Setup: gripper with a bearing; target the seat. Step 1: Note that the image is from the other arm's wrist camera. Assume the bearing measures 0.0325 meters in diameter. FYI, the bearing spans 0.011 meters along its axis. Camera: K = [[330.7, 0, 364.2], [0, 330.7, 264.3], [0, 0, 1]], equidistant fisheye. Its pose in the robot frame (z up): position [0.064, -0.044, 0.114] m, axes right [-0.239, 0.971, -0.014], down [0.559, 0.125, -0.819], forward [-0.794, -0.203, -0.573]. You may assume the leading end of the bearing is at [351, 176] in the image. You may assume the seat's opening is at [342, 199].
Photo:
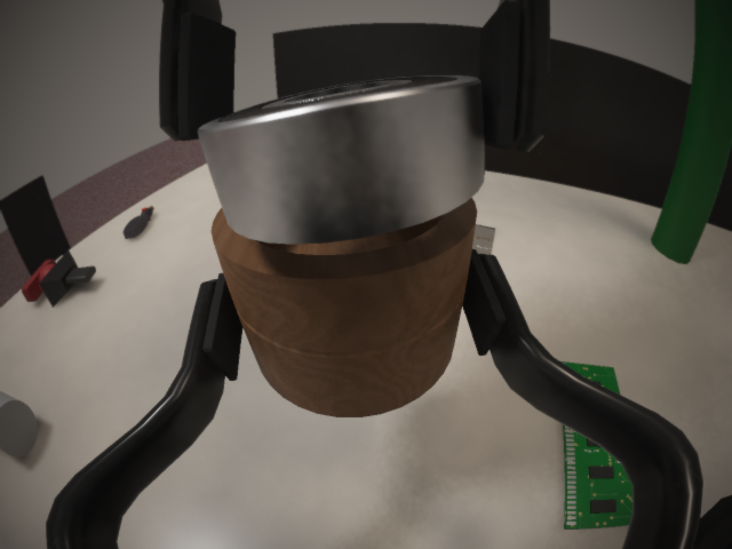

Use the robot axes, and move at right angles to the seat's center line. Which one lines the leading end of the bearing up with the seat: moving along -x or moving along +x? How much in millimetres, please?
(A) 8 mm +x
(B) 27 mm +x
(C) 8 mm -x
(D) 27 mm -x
C
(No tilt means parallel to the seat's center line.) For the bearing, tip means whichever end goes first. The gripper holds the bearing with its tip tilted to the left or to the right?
The tip is tilted to the right.
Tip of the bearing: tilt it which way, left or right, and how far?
6° to the left
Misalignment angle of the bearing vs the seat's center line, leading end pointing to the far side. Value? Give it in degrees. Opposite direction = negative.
-1
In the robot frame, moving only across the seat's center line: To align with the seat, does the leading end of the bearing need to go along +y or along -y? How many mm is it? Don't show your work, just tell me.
4 mm -y
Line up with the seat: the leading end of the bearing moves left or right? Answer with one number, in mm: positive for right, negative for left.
-2
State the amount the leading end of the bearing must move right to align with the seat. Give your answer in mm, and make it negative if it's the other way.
-2
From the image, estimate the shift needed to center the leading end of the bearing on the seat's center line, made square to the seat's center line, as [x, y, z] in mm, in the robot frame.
[-8.5, -4.4, -0.1]
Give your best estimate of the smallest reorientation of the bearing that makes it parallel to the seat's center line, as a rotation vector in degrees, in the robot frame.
[-6, -1, 0]
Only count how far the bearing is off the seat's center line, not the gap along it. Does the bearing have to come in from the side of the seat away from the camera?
No
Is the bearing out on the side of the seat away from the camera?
No
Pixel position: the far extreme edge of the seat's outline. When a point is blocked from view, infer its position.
[341, 168]
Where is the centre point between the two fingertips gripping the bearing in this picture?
[339, 132]
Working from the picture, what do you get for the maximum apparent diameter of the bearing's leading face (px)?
262
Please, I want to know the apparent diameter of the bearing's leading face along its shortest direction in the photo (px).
91
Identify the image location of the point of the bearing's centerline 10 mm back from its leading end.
[337, 98]
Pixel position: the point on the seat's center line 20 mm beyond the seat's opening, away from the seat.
[332, 72]
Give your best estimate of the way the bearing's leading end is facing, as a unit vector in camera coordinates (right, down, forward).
[0.15, 0.82, 0.55]
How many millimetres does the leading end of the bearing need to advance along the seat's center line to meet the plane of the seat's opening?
7 mm
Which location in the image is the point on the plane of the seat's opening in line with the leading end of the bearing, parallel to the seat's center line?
[354, 225]
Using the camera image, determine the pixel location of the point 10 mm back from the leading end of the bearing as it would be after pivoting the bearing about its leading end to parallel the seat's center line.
[347, 97]
